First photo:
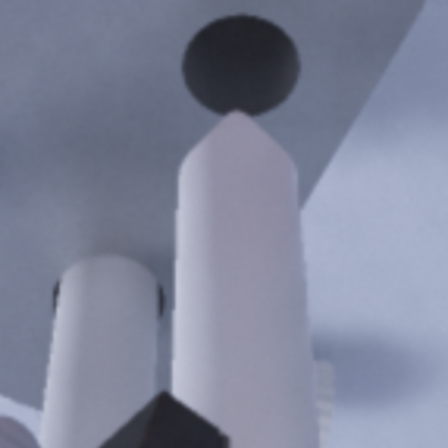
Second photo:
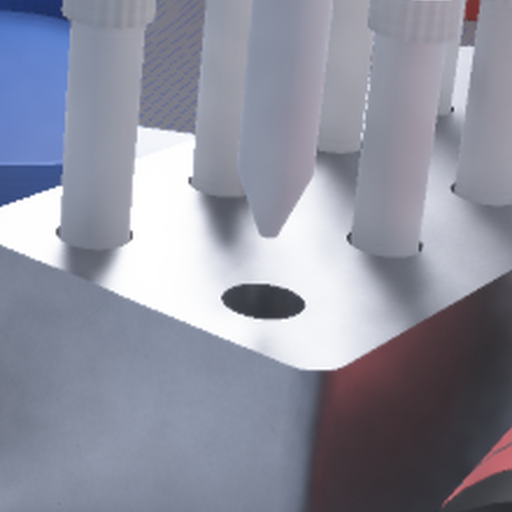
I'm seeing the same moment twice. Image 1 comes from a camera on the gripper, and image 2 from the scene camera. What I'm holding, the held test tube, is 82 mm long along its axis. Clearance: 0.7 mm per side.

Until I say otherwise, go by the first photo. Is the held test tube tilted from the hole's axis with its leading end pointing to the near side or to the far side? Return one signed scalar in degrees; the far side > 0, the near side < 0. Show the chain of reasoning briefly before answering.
Leading end at (236, 123)
30 mm back along its center line: (241, 308)
If it were straight, that would be at (241, 308)
The difference has a component of 0.0 px to the near side
At about 9.22 px/mm, that's 0.0 / 9.22 = 0.0 mm
Its tail end leans asin(0.0 / 30) = 0° that way
Answer: 0
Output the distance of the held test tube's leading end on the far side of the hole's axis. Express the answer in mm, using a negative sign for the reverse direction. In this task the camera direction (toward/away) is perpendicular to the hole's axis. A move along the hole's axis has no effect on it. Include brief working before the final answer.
The first photo: leading end at (236, 123), hole at (241, 67)
The second photo: leading end at (268, 234), hole at (263, 301)
Let g be the gap along the axis, d the offset away from the first photo's camera, and s the offset to the right in the first photo
s ≈ -0.7 mm
In the first photo it looks 5.9 mm out along the axis: 0.51 g + 0.86 d = 5.9
In the second photo it looks 10.3 mm out along the axis: 0.91 g + 0.04 d - 0.42 s = 10.3
Solving: g = 11.0 mm, d = 0.3 mm
Answer: 0.3
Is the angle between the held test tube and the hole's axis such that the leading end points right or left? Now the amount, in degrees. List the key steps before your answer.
Leading end at (236, 123)
30 mm back along its center line: (241, 308)
If it were straight, that would be at (241, 308)
The difference has a component of 0.0 px right
At about 11.23 px/mm, that's 0.0 / 11.23 = 0.0 mm
Its tail end leans asin(0.0 / 30) = 0° that way
Answer: 0 deg
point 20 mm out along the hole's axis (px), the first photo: (244, 169)
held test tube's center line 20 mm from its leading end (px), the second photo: (281, 113)
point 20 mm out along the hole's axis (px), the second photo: (275, 182)
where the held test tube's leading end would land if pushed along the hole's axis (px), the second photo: (262, 299)
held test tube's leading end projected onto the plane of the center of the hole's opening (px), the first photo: (235, 69)
